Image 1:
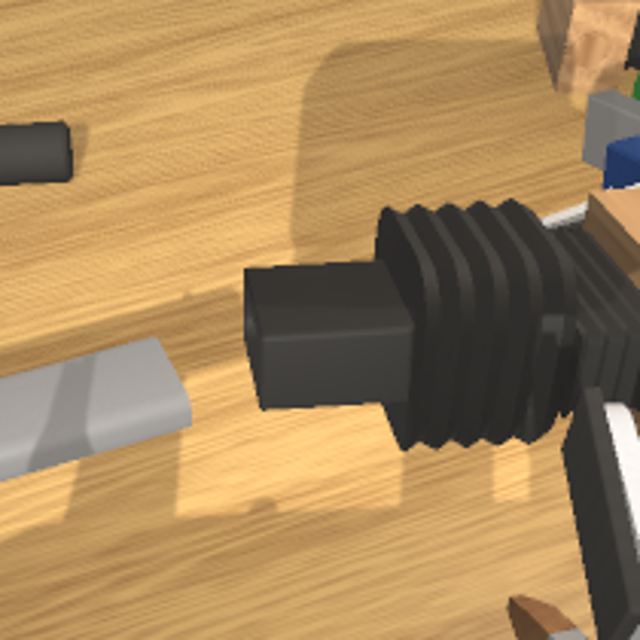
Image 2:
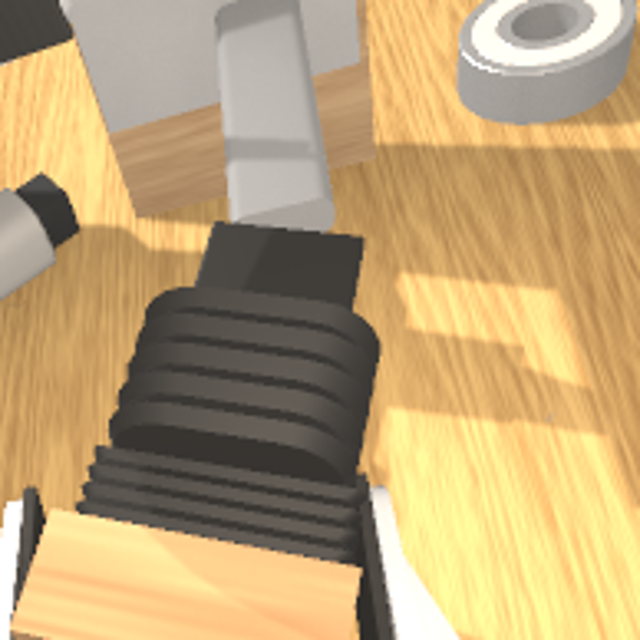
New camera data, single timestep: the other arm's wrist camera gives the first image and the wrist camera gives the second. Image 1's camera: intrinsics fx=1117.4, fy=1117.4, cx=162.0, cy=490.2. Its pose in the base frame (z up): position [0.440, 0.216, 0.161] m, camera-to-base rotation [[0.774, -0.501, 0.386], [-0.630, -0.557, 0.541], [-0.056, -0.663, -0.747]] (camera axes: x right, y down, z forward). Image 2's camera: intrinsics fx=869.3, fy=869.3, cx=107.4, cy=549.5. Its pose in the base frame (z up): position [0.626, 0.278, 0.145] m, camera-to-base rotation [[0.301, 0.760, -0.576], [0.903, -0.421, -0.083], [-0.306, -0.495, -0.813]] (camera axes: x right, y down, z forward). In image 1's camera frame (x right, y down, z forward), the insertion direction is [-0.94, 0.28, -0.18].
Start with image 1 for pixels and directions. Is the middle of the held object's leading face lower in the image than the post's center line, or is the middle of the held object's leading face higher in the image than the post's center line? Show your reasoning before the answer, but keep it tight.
Leading end at (251, 337), post at (172, 380)
Gap along the axis ≈ 12.6 mm
Pushed straight on, it lands at (170, 359)
Its miss has a component of 20.7 px up in the image
Scale that way ≈ 6.85 px/mm
Offset = 20.7 / 6.85 = 3.0 mm
So: higher
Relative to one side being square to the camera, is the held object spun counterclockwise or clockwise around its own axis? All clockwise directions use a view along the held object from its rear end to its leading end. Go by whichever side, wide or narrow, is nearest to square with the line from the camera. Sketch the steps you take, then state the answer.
Across its leading end, its midline runs from (251, 373) to (251, 299)
Square to the camera, that would run from (253, 379) to (249, 294)
So it's rolled about 29° counterclockwise
So: counterclockwise
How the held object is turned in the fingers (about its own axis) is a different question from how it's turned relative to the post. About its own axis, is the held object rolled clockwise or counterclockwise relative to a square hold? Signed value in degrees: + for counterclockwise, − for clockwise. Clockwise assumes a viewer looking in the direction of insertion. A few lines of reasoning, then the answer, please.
Across its leading end, its midline runs from (251, 373) to (251, 299)
Square in the fingers, that would run from (251, 373) to (251, 298)
So it's rolled about 1° counterclockwise
So: +1
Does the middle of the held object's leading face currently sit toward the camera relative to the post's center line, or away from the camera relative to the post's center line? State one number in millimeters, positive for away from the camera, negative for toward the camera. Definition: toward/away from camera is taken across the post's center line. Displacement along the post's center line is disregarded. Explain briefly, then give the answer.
Image 1: leading end at (251, 337), post at (172, 380)
Image 2: leading end at (285, 258), post at (282, 224)
Let g be the gap along the axis, d the offset away from image 1's camera, and s the offset downward in image 1
s ≈ -3.0 mm
In image 1 it looks 12.9 mm out along the axis: 0.98 g - 0.22 d = 12.9
In image 2 it looks -0.1 mm across the axis (right is positive): 0.75 d - 0.66 s = -0.1
Solving: g = 12.5 mm, d = -2.8 mm
So: -2.8
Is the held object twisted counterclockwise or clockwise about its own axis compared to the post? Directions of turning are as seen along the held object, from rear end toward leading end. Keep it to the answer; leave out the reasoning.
clockwise
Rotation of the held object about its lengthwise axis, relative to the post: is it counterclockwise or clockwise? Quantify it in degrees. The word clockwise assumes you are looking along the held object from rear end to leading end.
clockwise, 11 degrees
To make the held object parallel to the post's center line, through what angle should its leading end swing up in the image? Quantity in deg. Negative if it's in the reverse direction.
-12
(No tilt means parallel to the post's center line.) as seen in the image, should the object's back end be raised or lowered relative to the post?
it should be raised.
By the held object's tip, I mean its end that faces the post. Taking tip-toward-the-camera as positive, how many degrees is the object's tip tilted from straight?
-11 degrees
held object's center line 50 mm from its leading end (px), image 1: (587, 316)
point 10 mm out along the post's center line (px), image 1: (235, 363)
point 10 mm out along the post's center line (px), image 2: (287, 267)
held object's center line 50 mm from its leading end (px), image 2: (211, 547)
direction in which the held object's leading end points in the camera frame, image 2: [0.27, -0.88, 0.40]
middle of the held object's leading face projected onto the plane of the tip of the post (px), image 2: (279, 204)
